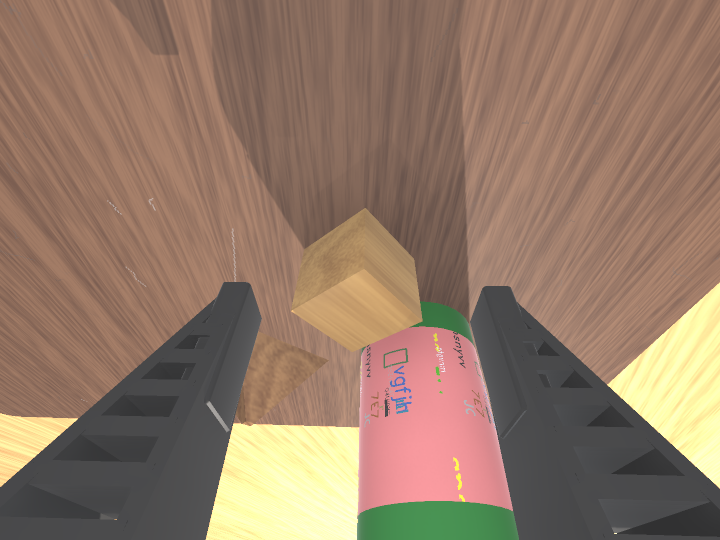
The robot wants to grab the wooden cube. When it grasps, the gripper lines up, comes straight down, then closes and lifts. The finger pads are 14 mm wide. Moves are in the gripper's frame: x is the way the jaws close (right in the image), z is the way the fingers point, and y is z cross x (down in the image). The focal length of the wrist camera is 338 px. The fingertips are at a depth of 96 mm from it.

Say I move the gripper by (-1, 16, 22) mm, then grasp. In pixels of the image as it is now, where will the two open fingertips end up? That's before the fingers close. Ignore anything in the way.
(277, 283) and (448, 285)

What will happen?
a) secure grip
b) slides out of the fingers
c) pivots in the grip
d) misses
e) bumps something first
a

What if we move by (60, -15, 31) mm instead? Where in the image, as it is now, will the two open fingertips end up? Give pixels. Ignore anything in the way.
(458, 198) and (658, 200)

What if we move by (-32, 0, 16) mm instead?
(170, 261) and (363, 264)
